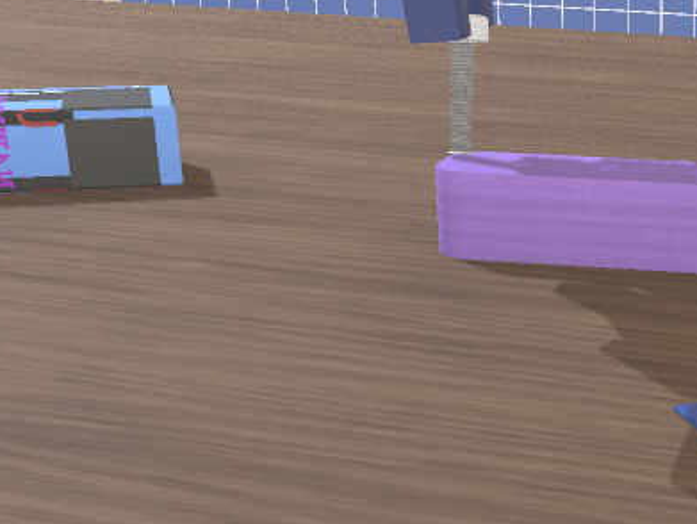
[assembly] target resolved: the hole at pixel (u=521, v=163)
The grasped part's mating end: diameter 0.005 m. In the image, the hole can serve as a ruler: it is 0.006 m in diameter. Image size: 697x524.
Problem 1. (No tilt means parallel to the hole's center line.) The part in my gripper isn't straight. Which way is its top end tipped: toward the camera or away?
Away from the camera.
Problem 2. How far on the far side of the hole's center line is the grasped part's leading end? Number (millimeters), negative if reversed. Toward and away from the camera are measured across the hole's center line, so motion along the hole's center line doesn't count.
7
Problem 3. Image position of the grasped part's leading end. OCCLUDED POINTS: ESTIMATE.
(460, 154)
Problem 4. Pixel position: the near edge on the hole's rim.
(521, 166)
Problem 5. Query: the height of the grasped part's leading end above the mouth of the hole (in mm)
1 mm
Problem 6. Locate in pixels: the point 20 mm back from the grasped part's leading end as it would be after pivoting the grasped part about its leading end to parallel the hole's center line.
(456, 47)
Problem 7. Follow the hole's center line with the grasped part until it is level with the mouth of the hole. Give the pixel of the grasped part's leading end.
(460, 157)
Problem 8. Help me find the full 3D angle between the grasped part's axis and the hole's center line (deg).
12°
